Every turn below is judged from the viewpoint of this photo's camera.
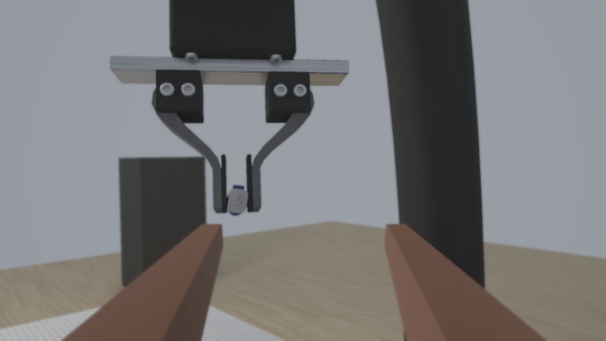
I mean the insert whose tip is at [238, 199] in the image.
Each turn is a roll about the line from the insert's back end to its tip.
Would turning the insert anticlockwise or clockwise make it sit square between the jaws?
anticlockwise
